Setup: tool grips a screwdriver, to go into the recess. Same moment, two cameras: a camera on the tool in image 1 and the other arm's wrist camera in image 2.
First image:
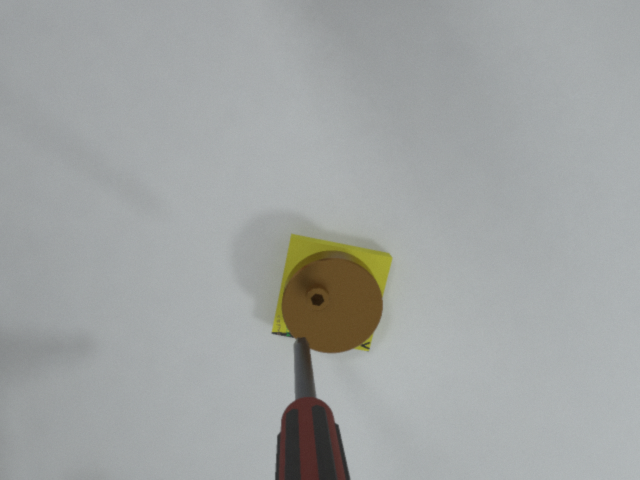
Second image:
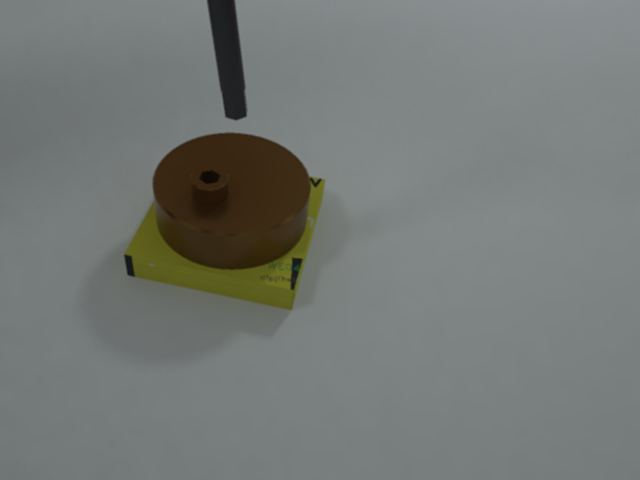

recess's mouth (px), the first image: [317, 299]
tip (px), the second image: [236, 114]
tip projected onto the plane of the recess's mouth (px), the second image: [235, 194]
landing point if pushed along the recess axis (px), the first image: [302, 316]
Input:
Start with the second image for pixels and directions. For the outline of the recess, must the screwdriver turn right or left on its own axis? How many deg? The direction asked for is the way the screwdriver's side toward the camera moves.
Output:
left, 12°
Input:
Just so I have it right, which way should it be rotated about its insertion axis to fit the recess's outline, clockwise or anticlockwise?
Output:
Clockwise
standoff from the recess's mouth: 35.9 mm
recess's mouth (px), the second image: [209, 177]
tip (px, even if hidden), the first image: [301, 343]
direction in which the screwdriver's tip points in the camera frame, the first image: [-0.07, -0.09, 0.99]
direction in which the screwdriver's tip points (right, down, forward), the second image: [0.03, 0.73, 0.69]
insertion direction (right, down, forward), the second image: [-0.10, 0.69, 0.71]
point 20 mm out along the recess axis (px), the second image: [208, 134]
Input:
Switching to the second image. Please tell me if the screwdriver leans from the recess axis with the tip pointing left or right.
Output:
right
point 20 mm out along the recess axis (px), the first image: [318, 312]
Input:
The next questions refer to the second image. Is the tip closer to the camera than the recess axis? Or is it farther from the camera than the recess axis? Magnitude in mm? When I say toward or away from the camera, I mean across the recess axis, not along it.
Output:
closer, 9.9 mm
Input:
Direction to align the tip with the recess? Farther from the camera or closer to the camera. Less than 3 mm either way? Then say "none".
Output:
farther
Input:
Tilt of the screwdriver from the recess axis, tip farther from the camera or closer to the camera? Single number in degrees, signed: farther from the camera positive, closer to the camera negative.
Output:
-3
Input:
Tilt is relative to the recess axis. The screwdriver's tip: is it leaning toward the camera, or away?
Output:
toward
